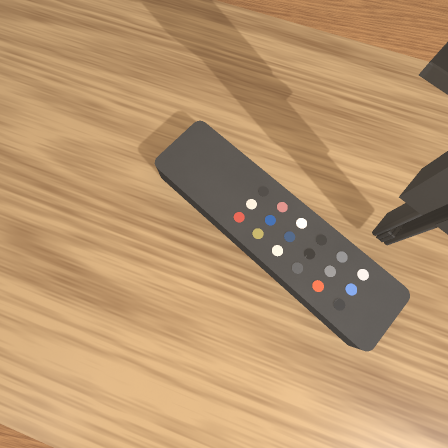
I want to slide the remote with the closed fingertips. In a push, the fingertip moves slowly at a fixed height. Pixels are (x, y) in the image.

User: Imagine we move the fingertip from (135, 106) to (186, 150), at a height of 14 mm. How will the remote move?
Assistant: It slides along with almost no turn.
